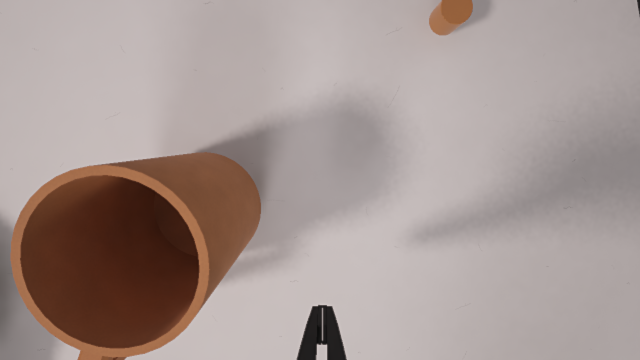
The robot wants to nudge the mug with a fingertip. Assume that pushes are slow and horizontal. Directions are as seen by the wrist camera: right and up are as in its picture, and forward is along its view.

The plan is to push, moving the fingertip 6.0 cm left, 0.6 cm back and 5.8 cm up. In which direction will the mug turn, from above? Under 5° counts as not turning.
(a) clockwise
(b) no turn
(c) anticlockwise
c

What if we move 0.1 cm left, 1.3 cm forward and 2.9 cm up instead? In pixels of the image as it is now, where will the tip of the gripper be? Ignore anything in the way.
(319, 247)

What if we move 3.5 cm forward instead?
(321, 289)

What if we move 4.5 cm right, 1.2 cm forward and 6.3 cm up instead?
(408, 182)
